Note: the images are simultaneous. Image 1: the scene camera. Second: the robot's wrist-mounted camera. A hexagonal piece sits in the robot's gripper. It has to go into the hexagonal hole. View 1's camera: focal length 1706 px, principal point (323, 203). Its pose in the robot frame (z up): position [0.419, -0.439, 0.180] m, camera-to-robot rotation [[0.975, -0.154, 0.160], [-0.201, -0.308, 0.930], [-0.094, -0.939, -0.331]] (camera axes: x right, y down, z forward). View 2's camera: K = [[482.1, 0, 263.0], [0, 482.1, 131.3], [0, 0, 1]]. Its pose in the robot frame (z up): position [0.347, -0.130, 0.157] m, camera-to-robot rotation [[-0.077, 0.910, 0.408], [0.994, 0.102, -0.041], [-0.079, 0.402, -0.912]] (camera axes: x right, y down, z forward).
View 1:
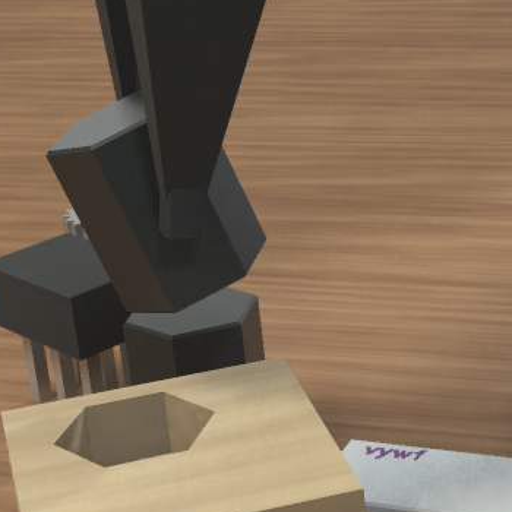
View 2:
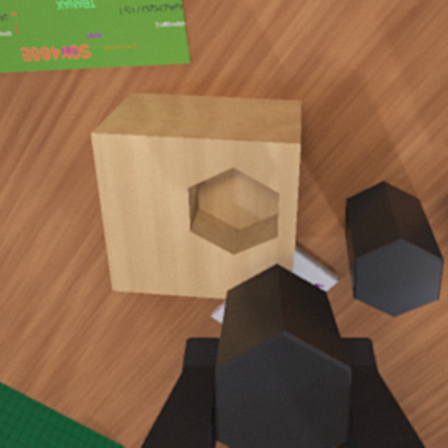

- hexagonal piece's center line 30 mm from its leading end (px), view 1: (132, 144)
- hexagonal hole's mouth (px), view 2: (233, 212)
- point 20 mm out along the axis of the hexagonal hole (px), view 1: (121, 332)
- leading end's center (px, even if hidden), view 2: (276, 317)
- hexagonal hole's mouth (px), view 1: (135, 427)
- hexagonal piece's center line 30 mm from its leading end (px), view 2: (281, 386)
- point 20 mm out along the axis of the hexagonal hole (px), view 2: (223, 255)
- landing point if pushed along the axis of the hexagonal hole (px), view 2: (279, 264)
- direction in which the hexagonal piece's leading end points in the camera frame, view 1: [0.40, 0.86, 0.30]
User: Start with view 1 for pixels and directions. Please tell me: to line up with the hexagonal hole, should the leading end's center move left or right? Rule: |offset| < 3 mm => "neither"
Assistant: left
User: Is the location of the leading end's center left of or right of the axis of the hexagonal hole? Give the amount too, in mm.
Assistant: right, 16 mm
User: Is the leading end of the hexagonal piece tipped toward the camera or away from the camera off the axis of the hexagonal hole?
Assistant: toward
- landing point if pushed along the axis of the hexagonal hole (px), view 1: (211, 379)
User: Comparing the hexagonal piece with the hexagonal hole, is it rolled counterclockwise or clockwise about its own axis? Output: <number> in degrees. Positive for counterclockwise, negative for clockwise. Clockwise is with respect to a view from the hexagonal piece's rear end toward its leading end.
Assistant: 1
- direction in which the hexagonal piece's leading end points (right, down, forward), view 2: [-0.01, -0.11, 0.99]
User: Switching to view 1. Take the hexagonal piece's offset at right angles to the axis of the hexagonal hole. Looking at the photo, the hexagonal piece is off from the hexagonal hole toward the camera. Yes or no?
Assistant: No
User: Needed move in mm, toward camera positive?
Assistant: 17 mm
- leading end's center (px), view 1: (198, 277)
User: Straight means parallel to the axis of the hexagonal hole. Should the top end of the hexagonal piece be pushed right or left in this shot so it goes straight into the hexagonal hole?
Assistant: Right.
